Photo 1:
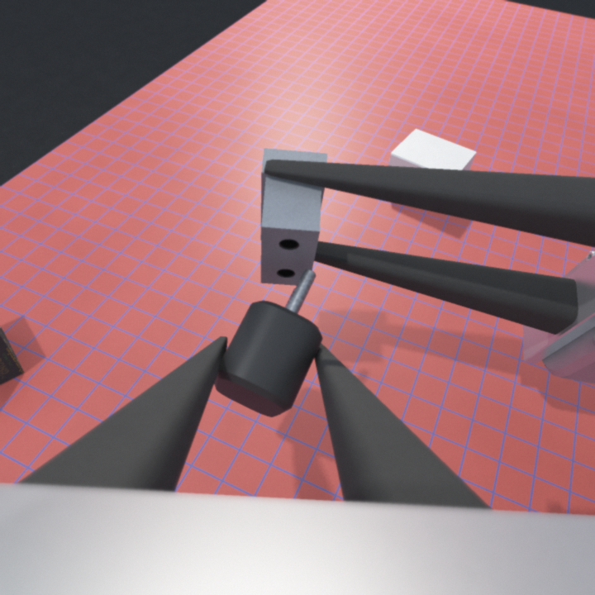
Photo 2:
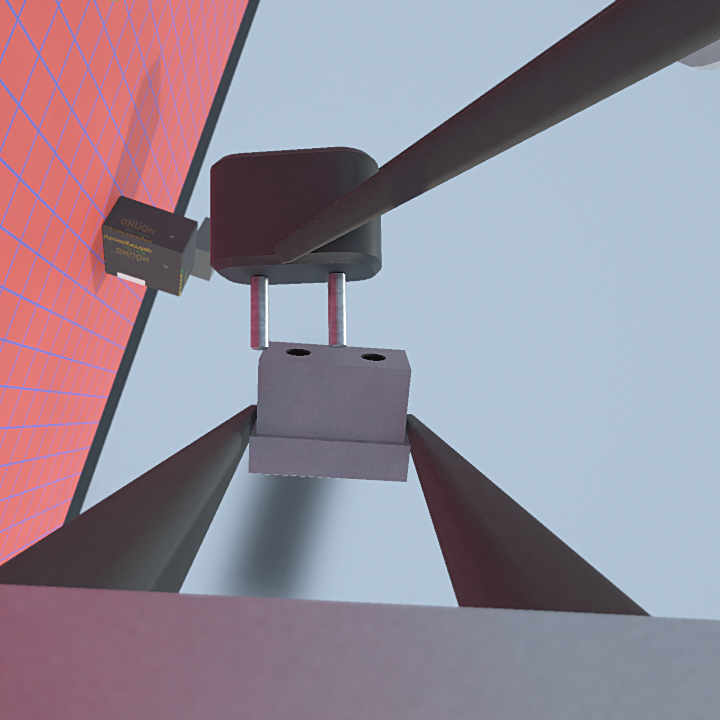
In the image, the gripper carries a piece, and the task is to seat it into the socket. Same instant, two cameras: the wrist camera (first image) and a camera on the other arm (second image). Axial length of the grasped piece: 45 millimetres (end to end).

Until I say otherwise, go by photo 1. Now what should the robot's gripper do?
Tilt the piece's rear end 22° right and 4° toward the camera, pivoting on its tip. Turn it 8° counterclockwise, as seen from its rear end. Move the piece 6.3 mm left and 9.4 mm toward the camera. Then push it straight in.
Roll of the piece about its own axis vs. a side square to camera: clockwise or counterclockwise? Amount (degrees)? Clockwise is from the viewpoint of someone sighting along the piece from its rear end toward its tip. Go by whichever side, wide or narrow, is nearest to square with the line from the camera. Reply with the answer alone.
Clockwise, 2°
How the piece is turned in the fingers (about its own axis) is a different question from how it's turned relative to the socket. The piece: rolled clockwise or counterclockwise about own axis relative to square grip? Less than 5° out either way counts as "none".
Clockwise
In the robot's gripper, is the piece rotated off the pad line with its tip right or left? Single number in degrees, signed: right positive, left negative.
21
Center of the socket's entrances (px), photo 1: (287, 259)
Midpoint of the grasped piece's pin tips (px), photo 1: (305, 281)
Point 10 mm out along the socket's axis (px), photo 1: (285, 286)
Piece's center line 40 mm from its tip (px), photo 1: (253, 386)
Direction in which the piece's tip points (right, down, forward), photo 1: [0.41, -0.84, 0.35]
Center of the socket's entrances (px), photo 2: (336, 354)
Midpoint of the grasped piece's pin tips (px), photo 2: (298, 348)
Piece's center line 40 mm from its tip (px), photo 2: (297, 186)
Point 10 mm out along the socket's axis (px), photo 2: (338, 316)
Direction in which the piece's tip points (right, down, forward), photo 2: [0.02, 1.00, -0.08]
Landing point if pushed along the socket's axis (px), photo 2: (297, 360)
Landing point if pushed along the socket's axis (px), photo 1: (305, 274)
